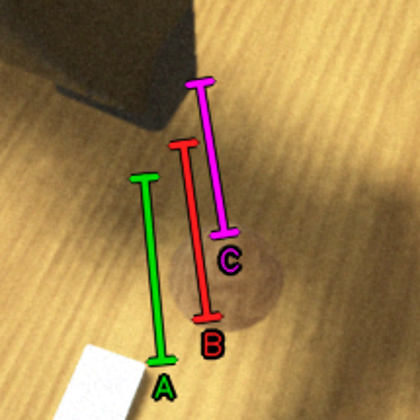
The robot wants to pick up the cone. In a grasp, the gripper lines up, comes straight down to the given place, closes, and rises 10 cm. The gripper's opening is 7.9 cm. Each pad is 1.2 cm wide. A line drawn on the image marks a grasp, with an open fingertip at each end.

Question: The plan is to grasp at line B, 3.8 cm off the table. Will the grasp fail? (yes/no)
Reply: yes
